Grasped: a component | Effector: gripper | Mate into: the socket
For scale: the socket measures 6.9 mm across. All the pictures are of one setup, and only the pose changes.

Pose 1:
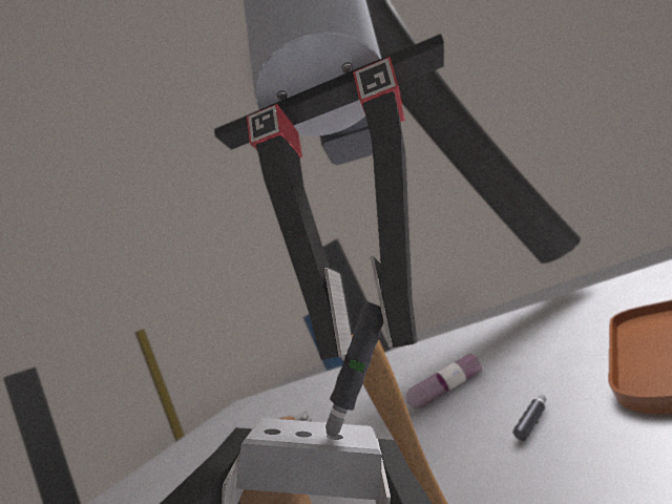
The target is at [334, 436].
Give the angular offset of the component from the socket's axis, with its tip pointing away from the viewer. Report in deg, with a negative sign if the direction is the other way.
4
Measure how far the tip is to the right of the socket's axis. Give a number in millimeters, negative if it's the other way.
-2
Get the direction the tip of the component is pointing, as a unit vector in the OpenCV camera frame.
[-0.36, 0.93, -0.13]

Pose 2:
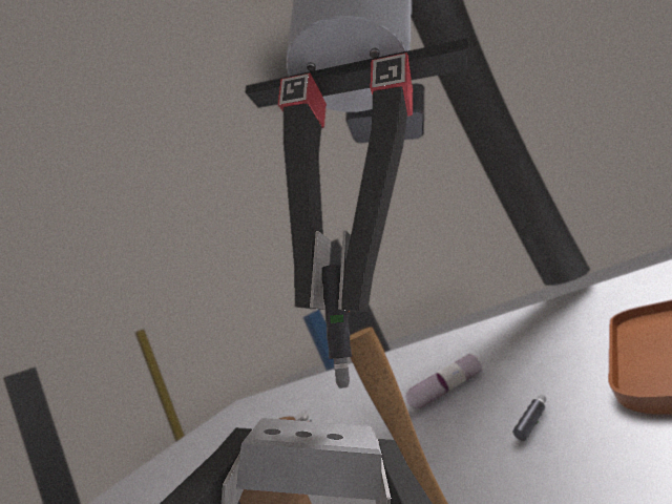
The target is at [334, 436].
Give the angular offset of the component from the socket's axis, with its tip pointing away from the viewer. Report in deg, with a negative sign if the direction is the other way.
-4
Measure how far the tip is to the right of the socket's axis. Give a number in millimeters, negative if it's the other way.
2
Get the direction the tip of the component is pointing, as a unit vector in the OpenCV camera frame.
[0.10, 0.95, -0.28]

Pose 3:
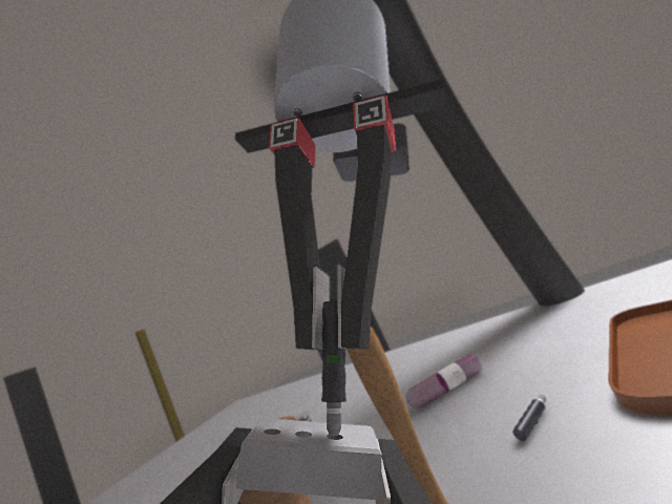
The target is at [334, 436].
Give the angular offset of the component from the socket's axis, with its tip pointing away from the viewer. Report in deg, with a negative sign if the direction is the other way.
-6
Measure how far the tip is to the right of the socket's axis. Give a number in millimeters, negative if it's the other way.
0
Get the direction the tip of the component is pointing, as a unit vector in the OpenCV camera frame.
[0.00, 0.94, -0.33]

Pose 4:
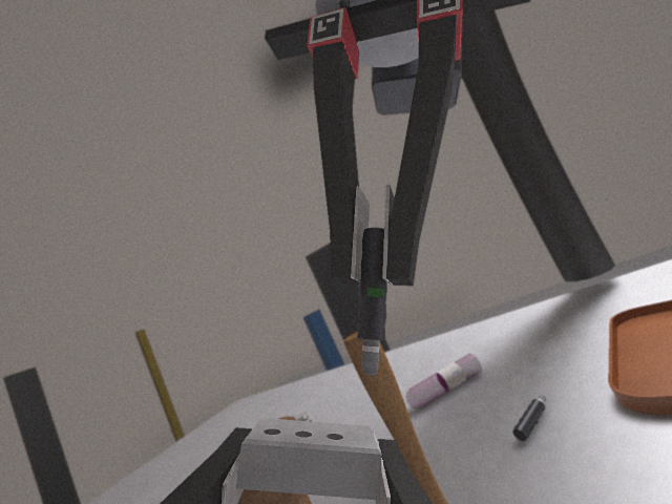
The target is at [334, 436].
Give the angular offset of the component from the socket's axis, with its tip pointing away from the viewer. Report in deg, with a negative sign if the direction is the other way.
0
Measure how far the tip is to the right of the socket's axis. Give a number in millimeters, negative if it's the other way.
12
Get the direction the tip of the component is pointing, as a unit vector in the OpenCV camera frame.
[-0.07, 0.97, -0.22]

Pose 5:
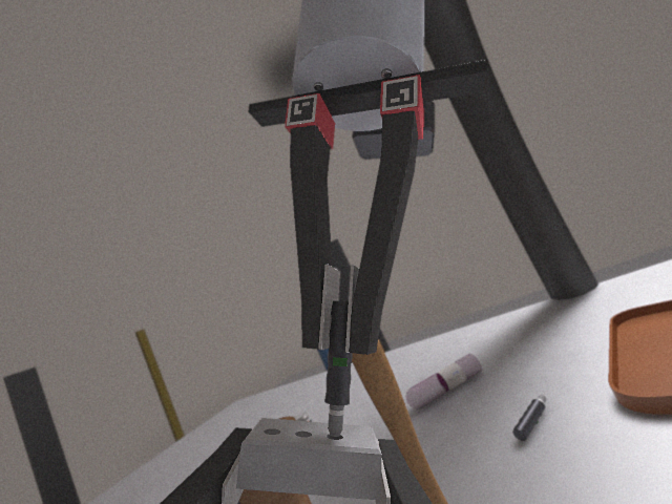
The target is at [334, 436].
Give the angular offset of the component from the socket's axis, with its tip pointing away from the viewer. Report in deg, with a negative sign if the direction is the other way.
0
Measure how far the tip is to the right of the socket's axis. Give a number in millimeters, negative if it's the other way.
0
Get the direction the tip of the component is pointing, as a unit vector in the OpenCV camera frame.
[-0.07, 0.97, -0.22]

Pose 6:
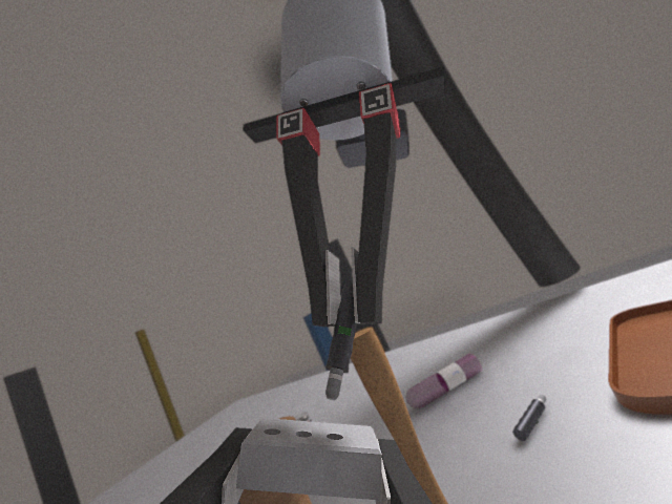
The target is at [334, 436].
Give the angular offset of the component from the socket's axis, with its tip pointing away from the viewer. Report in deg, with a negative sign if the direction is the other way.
-20
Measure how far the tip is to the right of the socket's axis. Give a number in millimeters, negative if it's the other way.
-3
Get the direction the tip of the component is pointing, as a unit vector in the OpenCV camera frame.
[-0.20, 0.82, -0.53]

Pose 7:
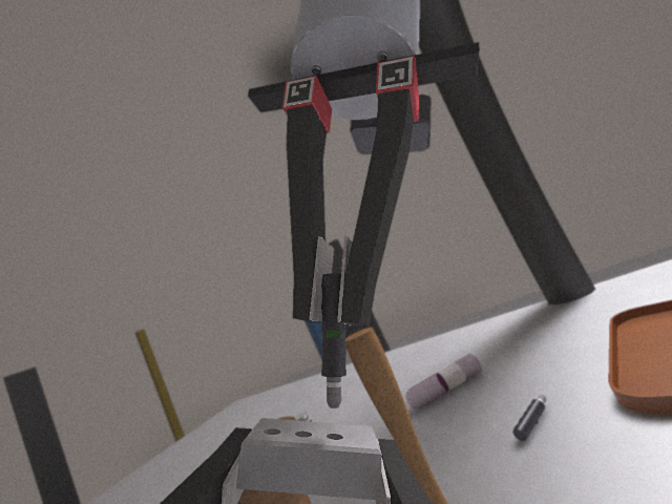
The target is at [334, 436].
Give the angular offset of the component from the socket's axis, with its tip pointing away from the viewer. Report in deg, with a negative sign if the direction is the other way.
1
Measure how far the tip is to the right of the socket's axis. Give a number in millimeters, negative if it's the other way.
-1
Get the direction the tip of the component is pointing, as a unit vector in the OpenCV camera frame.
[0.00, 0.98, -0.20]
